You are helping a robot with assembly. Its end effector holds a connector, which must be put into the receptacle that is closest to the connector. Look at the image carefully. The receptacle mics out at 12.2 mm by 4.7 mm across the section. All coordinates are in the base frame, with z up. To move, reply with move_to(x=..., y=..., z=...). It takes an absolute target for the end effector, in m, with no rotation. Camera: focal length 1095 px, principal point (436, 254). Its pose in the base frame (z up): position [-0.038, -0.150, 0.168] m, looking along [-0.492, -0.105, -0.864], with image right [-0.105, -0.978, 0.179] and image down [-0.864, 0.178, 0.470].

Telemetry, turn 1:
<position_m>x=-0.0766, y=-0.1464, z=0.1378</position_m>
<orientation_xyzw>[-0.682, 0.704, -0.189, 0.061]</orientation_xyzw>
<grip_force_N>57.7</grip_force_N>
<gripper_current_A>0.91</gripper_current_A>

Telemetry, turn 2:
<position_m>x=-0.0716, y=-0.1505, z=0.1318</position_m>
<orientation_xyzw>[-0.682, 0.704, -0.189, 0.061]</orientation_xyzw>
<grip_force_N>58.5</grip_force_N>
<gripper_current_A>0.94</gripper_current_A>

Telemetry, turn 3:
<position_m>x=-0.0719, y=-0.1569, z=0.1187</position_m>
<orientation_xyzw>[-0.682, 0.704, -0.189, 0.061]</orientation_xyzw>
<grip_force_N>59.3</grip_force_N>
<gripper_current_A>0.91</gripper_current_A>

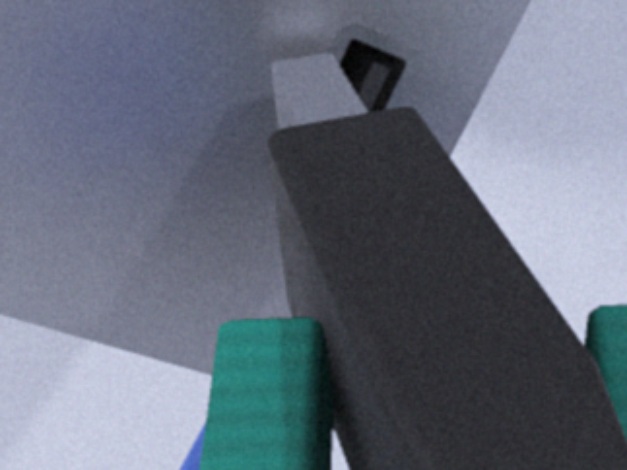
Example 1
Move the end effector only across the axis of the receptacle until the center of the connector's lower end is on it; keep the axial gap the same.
move_to(x=-0.0724, y=-0.1599, z=0.1187)
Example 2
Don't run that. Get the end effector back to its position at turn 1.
move_to(x=-0.0766, y=-0.1464, z=0.1378)
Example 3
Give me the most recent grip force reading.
59.3 N
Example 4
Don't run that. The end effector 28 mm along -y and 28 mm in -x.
move_to(x=-0.0999, y=-0.1849, z=0.1187)
